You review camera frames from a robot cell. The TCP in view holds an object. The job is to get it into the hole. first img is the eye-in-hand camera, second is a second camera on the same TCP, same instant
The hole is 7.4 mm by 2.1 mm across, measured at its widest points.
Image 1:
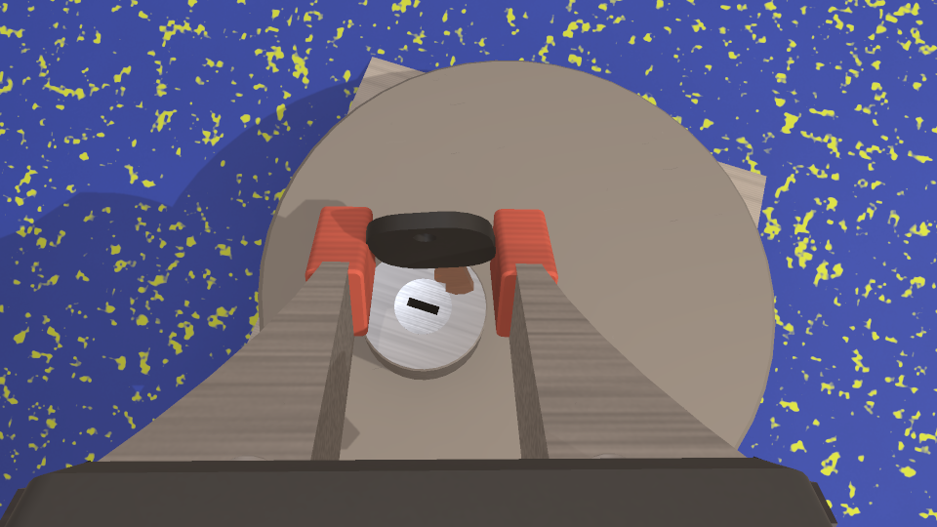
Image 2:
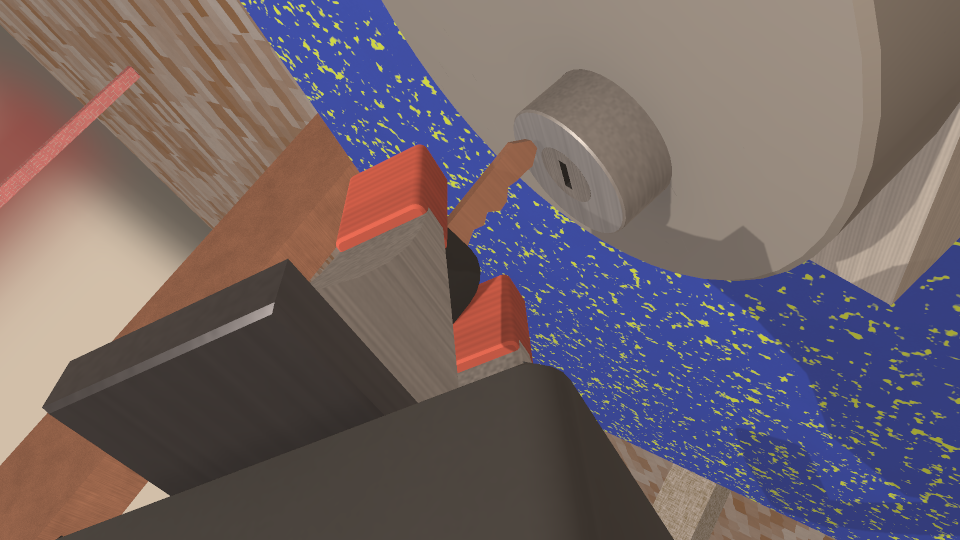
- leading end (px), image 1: x=459, y=290
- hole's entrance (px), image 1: x=423, y=306
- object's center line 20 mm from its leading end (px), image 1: x=445, y=264
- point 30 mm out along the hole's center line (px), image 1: x=422, y=263
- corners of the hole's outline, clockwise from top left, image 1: x=409, y=297, x=439, y=306, x=437, y=315, x=406, y=305
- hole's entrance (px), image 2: x=565, y=175
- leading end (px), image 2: x=531, y=143
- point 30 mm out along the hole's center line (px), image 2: x=449, y=277
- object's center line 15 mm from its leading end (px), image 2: x=481, y=204
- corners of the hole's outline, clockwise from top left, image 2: x=558, y=159, x=566, y=164, x=572, y=190, x=565, y=185
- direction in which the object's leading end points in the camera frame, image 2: [0.62, -0.78, 0.11]
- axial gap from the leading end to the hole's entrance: 1.8 mm
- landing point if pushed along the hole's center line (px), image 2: x=538, y=137
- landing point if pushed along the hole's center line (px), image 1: x=459, y=292
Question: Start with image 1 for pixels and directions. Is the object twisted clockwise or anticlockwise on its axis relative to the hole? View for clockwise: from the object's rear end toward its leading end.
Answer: anticlockwise
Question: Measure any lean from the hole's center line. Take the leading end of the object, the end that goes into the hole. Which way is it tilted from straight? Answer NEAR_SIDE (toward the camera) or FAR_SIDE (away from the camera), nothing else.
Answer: FAR_SIDE
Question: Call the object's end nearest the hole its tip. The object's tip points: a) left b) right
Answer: b
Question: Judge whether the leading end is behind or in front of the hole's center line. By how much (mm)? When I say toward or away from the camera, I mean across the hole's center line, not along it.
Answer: behind, 3.8 mm
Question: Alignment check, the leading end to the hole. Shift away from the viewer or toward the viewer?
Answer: toward
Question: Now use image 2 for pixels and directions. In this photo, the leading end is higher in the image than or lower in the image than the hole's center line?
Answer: higher
